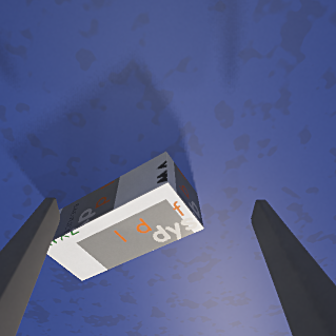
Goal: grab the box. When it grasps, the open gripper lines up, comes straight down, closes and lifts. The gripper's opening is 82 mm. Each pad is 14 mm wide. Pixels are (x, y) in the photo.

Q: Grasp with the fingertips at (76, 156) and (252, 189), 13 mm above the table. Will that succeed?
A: No
